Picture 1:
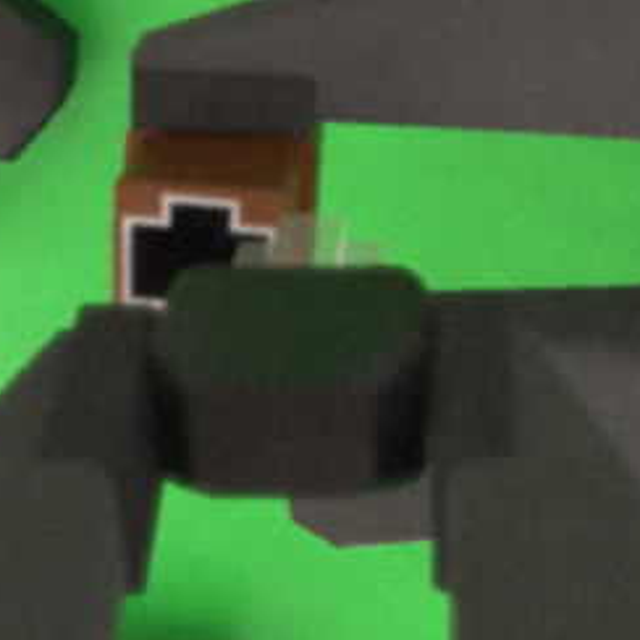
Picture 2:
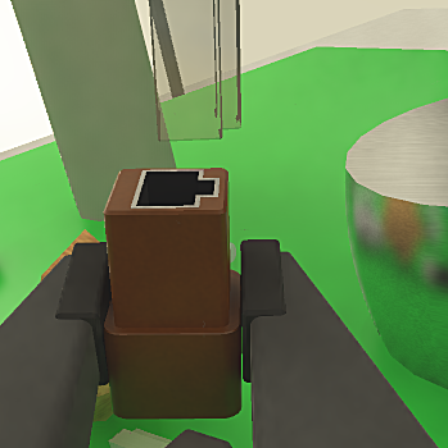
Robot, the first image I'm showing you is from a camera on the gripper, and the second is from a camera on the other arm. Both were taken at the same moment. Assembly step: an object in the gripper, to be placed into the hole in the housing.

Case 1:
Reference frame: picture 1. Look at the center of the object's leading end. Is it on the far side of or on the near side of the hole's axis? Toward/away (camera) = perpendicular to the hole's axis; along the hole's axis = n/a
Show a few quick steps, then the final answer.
Picture 1: tip at (315, 278), hole at (198, 266)
Picture 2: tip at (188, 125), hole at (169, 188)
Let g be the gap along the axis, d the offset away from picture 1's camera, and s the offset to the right in picture 1
s ≈ 9.7 mm
In picture 1 it looks -2.5 mm out along the axis: 0.33 g + 0.94 d - 0.09 s = -2.5
In picture 2 it looks 6.7 mm out along the axis: 0.93 g + 0.11 d - 0.34 s = 6.7
Solving: g = 11.4 mm, d = -5.7 mm
Answer: near side

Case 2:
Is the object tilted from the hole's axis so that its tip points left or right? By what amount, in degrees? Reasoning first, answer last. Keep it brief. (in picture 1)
Tip at (315, 278)
30 mm back along its center line: (285, 427)
If it were straight, that would be at (289, 426)
The difference has a component of 3.3 px left
At about 15.46 px/mm, that's 3.3 / 15.46 = 0.2 mm
Its back end leans asin(0.2 / 30) = 0° that way
Answer: 0°

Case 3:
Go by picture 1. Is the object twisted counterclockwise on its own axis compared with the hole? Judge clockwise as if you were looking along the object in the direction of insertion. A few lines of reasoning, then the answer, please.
Across its tip, its midline runs from (243, 279) to (386, 278)
Matched to the hole, that would run from (243, 272) to (386, 284)
So it's rolled about 5° counterclockwise
Answer: yes

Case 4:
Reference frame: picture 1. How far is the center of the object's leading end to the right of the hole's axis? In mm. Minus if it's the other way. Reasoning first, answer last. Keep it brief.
Tip at (315, 278), hole at (198, 266)
Gap along the axis ≈ 11.3 mm
Pushed straight in, it lands at (322, 237)
Its miss has a component of 111.3 px right
Scale that way ≈ 11.51 px/mm
Offset = 111.3 / 11.51 = 9.7 mm
Answer: 9.7
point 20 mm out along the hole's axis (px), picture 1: (167, 347)
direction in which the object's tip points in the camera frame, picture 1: [0.00, -0.41, 0.91]
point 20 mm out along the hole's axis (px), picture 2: (159, 23)
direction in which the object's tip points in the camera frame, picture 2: [0.01, 0.87, 0.48]
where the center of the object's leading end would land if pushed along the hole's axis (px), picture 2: (193, 221)

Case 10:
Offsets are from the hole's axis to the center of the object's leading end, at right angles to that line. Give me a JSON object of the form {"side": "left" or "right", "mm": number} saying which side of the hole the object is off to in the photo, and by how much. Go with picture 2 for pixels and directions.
{"side": "right", "mm": 2.6}

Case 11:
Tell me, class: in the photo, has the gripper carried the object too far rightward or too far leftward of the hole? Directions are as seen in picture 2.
It has carried it too far rightward.

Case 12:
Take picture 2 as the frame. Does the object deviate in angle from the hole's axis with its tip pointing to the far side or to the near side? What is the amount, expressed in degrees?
0°
